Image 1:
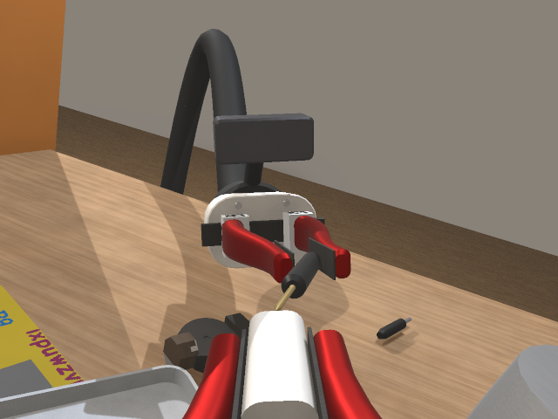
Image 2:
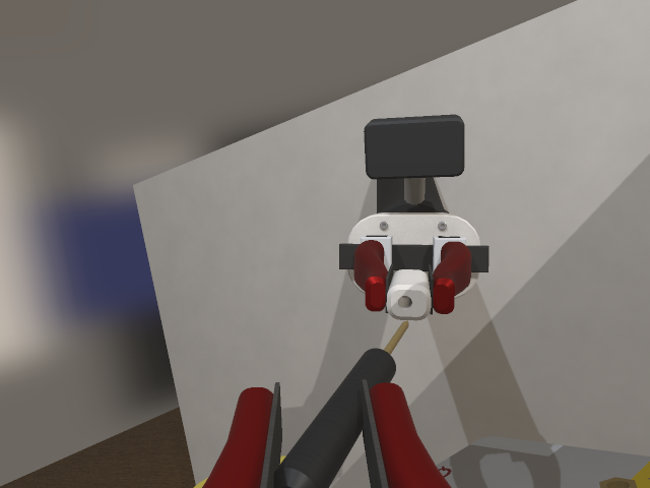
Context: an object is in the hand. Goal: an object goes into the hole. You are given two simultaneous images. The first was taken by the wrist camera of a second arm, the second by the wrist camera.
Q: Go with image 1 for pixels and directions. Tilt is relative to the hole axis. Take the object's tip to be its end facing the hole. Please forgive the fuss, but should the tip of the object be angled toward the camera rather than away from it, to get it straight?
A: No
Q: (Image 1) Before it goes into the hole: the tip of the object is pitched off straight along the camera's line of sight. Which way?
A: Toward the lens
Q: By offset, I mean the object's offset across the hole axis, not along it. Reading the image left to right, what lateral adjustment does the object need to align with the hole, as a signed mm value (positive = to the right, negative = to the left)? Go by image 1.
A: +1 mm
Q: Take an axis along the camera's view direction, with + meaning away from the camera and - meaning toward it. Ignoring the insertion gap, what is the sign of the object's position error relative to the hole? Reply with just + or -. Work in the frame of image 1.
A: +
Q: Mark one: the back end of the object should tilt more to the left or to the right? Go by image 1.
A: left
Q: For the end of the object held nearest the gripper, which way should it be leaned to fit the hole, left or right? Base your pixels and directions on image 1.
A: left
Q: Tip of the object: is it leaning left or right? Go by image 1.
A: Left.
